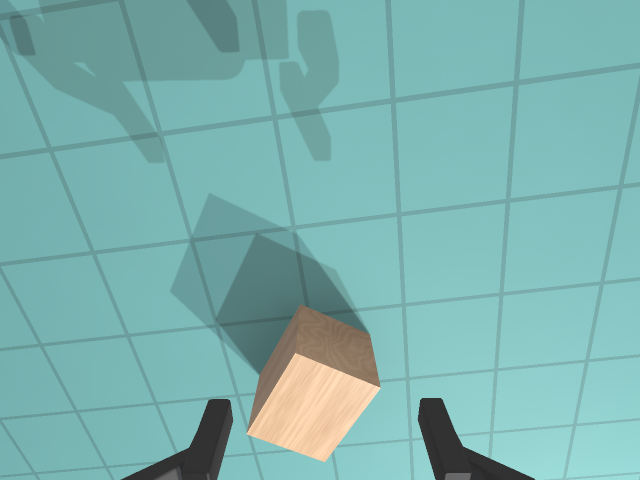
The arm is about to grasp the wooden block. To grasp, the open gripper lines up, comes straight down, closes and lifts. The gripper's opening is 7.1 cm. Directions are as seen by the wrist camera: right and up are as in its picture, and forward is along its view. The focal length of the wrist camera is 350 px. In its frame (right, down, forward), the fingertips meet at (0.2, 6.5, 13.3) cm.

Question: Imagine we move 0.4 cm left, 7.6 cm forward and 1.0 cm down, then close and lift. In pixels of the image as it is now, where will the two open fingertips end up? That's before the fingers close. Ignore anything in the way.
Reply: (257, 364) and (375, 363)

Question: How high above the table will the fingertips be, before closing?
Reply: 1.3 cm

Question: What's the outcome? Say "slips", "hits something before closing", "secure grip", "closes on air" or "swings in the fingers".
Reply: secure grip

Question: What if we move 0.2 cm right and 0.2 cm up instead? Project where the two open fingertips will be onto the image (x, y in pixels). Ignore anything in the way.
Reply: (237, 406) and (423, 405)

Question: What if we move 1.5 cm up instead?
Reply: (232, 371) and (418, 370)

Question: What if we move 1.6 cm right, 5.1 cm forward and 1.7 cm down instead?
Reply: (286, 394) and (421, 393)
